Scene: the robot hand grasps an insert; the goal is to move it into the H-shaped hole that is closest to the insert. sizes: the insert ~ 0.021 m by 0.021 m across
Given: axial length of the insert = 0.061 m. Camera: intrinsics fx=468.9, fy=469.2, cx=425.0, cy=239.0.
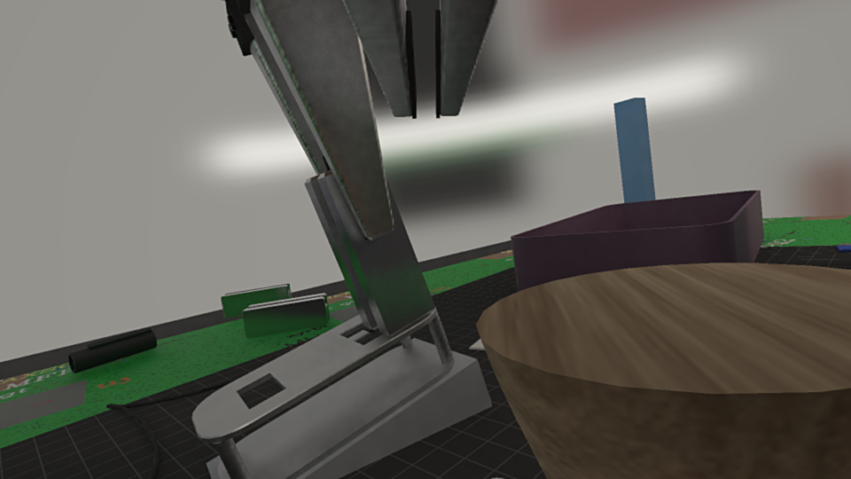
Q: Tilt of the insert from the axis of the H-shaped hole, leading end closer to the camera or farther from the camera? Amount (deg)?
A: 1° farther
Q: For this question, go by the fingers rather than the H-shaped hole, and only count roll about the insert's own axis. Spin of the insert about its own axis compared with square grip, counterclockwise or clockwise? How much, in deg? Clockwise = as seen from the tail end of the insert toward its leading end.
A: 12° counterclockwise
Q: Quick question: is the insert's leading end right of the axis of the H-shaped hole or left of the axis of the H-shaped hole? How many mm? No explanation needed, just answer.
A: 9.3 mm right
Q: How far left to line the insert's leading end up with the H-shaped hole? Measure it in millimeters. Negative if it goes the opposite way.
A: 9.3
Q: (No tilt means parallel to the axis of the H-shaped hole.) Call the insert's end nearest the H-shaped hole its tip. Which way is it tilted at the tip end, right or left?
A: right
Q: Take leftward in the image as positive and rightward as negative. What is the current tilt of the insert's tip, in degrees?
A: -2°
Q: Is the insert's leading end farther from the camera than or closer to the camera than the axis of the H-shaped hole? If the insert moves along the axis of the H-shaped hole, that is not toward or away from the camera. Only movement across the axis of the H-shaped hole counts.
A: closer
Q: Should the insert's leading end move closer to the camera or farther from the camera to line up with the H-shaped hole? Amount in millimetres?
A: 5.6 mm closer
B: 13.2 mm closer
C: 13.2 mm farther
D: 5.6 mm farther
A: D
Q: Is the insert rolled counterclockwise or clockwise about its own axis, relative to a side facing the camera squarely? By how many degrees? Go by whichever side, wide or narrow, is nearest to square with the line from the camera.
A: 23° counterclockwise
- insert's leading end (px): (400, 319)
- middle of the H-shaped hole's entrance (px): (376, 325)
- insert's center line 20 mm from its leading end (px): (381, 272)
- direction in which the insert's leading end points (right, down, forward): [0.34, 0.92, 0.21]
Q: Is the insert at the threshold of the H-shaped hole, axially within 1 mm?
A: yes
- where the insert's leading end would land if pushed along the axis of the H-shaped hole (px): (400, 320)
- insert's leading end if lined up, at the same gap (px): (375, 324)
